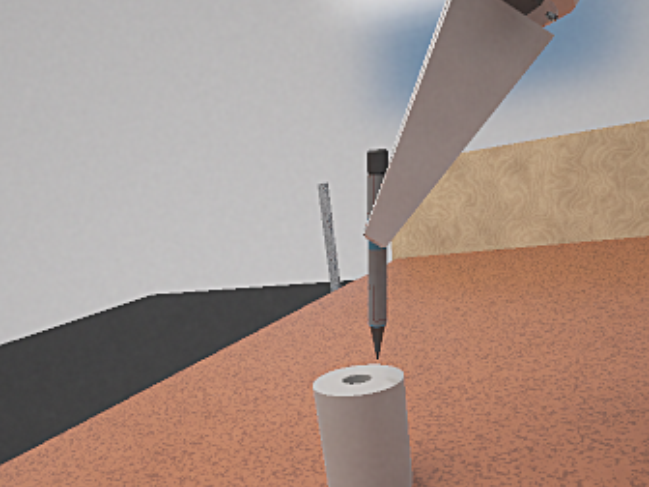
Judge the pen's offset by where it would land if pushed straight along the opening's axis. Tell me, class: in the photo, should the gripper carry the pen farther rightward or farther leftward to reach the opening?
It should carry it farther leftward.

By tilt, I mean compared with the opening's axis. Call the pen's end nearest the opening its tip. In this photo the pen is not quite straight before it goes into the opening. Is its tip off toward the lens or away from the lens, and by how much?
Away from the lens, 4.5°

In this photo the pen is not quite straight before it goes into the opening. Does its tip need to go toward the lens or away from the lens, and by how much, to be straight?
Toward the lens, 4.5°

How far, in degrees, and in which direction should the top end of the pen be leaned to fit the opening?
5.3° to the left
